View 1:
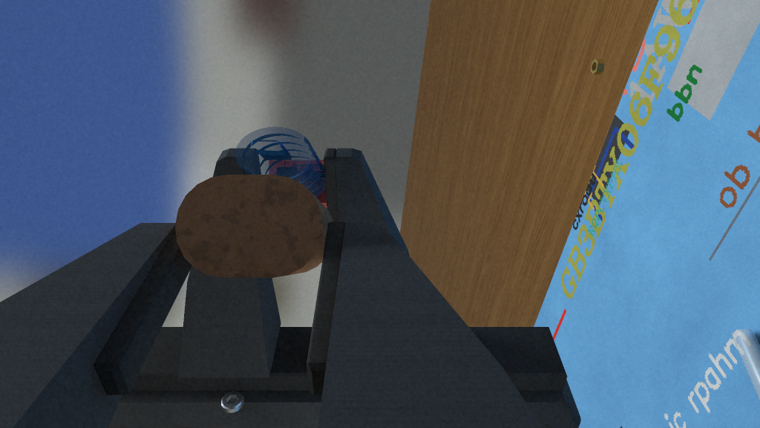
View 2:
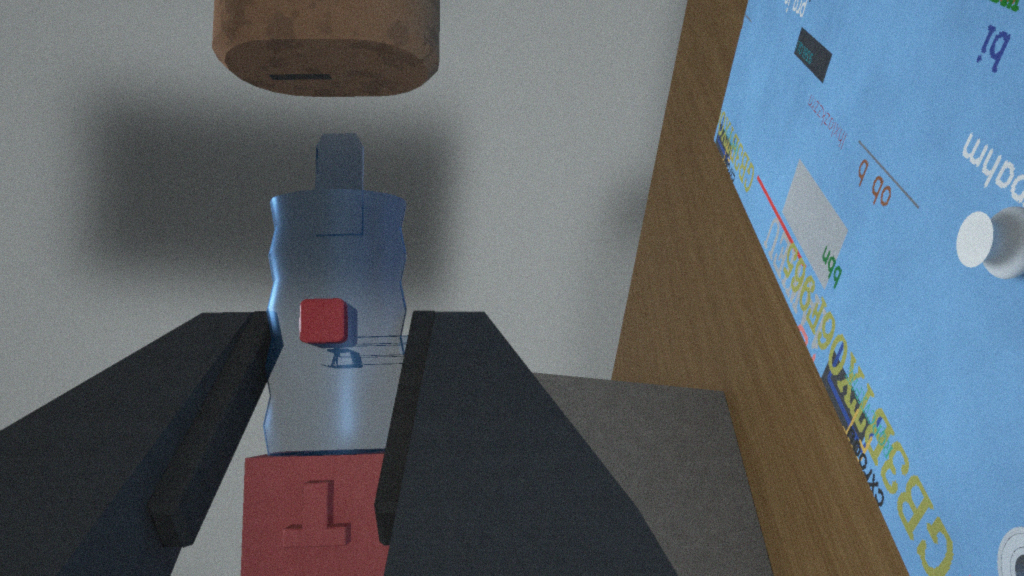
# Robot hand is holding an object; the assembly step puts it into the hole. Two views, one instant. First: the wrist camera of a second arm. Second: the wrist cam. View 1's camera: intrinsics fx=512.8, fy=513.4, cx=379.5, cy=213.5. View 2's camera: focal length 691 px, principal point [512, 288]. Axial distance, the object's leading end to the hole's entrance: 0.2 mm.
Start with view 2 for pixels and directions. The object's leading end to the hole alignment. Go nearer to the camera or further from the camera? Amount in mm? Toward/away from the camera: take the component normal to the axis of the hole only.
nearer, 11.8 mm

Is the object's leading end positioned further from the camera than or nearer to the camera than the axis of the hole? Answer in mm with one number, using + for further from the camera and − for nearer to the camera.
11.8

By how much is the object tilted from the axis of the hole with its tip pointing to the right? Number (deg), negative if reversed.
-0.5

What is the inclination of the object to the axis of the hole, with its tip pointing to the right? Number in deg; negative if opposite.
-0.5

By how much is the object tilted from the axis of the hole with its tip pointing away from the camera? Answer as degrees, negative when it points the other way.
3.0

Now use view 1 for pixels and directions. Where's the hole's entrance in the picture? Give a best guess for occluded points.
[260, 225]

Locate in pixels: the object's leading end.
[263, 141]

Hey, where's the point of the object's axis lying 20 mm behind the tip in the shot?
[290, 171]

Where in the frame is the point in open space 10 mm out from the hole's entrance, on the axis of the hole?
[274, 229]

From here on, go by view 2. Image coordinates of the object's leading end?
[340, 134]

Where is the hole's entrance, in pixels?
[300, 77]

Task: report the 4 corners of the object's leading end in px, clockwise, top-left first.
[323, 133], [356, 132], [357, 135], [324, 135]

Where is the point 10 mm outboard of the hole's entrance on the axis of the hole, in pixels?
[296, 203]

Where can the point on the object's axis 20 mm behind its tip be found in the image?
[337, 344]

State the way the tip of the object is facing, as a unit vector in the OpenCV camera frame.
[-0.03, -0.98, 0.17]

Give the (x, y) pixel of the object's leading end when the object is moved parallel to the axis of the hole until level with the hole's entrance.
[340, 132]

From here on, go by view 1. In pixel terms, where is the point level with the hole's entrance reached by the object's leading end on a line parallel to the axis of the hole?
[263, 141]

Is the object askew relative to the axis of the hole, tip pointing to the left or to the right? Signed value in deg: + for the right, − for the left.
-1.3

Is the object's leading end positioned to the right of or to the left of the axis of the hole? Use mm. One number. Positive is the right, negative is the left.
0.2
